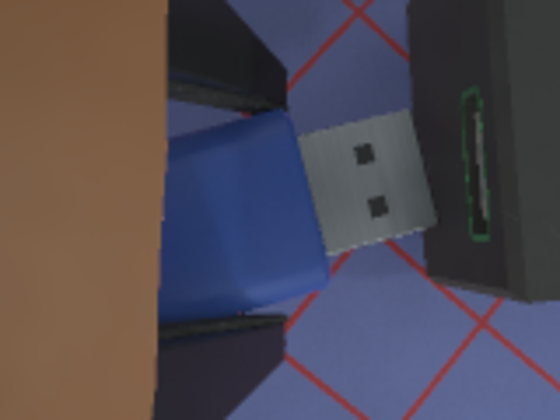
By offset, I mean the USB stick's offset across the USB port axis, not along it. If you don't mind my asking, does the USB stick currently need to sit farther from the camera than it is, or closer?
closer
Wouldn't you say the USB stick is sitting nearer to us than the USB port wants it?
No
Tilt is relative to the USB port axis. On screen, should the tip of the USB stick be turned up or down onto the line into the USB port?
down
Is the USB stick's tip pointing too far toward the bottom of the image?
No
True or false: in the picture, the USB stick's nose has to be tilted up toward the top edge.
False
